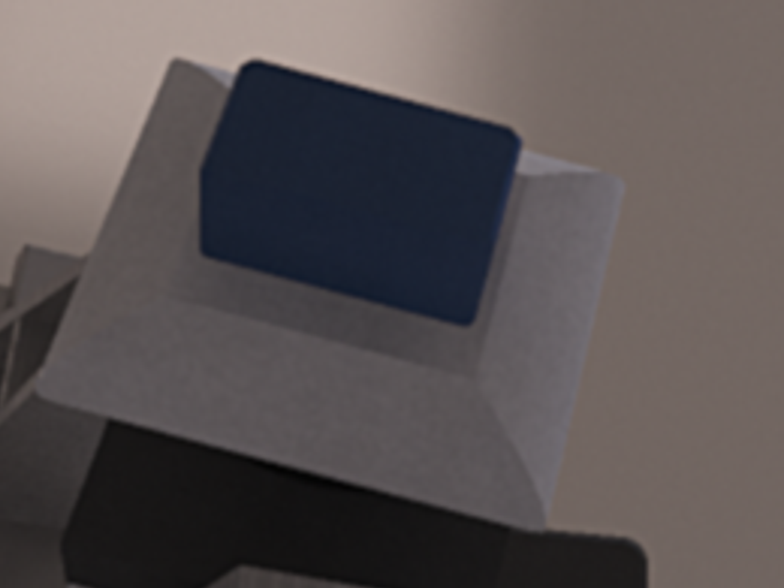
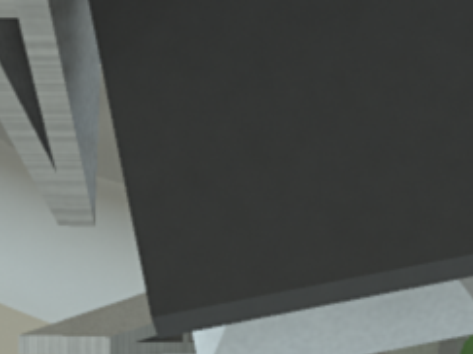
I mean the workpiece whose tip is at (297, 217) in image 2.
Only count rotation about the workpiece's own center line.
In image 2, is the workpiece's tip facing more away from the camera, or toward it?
away

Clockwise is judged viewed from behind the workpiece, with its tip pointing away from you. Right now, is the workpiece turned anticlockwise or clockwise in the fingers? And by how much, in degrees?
11° anticlockwise

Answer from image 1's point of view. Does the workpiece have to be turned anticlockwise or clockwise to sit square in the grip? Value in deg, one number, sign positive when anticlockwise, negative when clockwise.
+11

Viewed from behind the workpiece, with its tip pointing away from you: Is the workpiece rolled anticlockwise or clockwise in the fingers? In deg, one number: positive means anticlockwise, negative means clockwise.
+11
